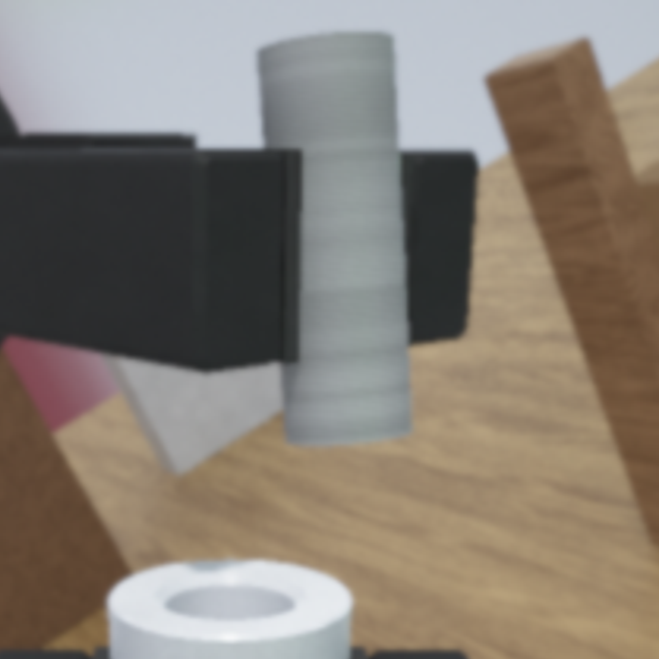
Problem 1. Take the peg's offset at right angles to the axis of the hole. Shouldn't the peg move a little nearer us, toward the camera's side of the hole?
Yes
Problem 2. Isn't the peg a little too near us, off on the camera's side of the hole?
No
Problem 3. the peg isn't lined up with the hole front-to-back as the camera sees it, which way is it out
back, away from the camera
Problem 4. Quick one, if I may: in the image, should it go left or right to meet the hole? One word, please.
left
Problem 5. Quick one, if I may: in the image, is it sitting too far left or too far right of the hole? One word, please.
right
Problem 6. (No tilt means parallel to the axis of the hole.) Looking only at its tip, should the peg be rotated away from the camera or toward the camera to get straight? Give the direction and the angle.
Away from the camera, 5°
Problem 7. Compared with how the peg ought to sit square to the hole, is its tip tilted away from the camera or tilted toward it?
Toward it
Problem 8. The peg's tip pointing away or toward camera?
toward
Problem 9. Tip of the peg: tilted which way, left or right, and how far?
5° to the right
